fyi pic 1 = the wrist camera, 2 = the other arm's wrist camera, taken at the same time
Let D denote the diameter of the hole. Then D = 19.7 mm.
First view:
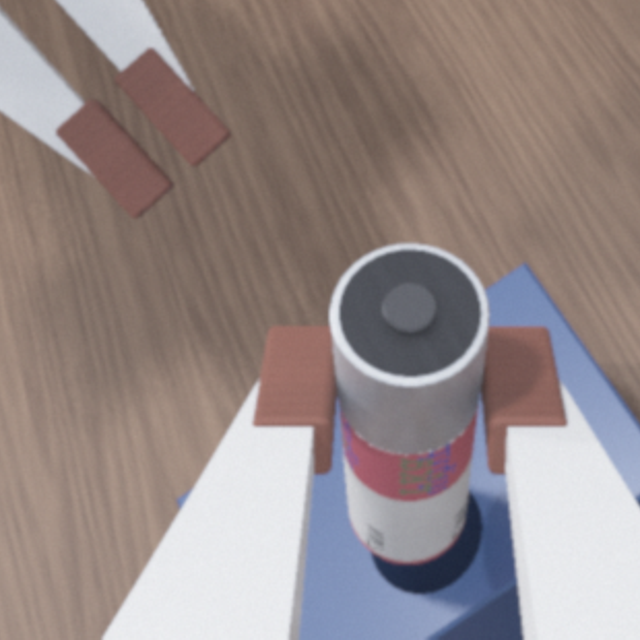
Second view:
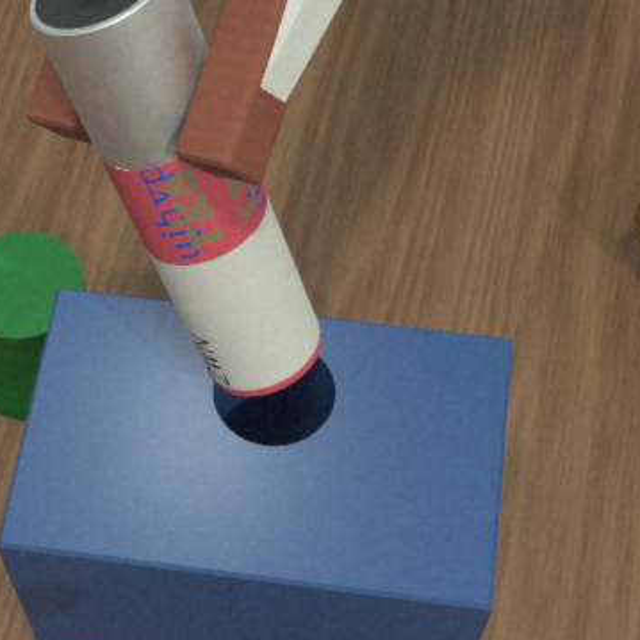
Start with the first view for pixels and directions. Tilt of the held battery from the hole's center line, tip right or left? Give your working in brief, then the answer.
Tip at (407, 505)
50 mm back along its center line: (409, 367)
If it were straight, that would be at (263, 381)
The difference has a component of 136.6 px right
At about 7.4 px/mm, that's 136.6 / 7.4 = 18.5 mm
Its tail end leans asin(18.5 / 50) = 22° that way, so its tip points left
Answer: left

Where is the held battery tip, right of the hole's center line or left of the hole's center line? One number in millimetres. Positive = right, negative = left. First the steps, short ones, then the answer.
Tip at (407, 505), hole at (425, 532)
Gap along the axis ≈ 11.5 mm
Pushed straight in, it lands at (433, 528)
Its miss has a component of 8.1 px right
Scale that way ≈ 5.8 px/mm
Offset = 8.1 / 5.8 = 1.4 mm
Answer: 1.4

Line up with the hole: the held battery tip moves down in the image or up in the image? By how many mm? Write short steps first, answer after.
Tip at (407, 505), hole at (425, 532)
Gap along the axis ≈ 11.5 mm
Pushed straight in, it lands at (433, 528)
Its miss has a component of 3.2 px up in the image
Scale that way ≈ 6.1 px/mm
Offset = 3.2 / 6.1 = 0.5 mm
Answer: down, 0.5 mm
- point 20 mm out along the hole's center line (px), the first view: (378, 492)
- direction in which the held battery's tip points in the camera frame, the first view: [0.00, 0.57, 0.82]
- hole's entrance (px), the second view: (274, 392)
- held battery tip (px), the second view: (265, 352)
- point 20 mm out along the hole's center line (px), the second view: (275, 323)
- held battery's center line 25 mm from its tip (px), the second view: (210, 231)
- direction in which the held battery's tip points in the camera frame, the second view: [0.33, 0.57, 0.75]
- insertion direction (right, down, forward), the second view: [0.03, 0.41, 0.91]
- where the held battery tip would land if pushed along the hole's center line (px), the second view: (265, 389)
